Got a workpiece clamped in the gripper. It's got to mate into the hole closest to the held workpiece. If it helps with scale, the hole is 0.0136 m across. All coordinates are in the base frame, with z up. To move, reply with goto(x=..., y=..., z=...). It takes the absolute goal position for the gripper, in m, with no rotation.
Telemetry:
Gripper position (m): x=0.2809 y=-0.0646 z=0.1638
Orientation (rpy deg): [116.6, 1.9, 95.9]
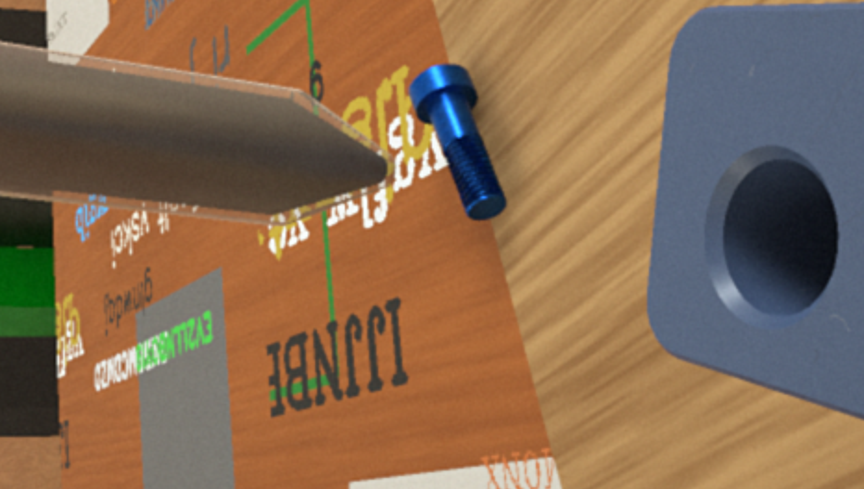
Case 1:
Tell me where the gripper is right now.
x=0.2809 y=-0.0646 z=0.1638

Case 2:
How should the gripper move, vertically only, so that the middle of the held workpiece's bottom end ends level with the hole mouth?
goto(x=0.2809, y=-0.0646, z=0.1298)

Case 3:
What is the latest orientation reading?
[116.6, 1.9, 95.9]
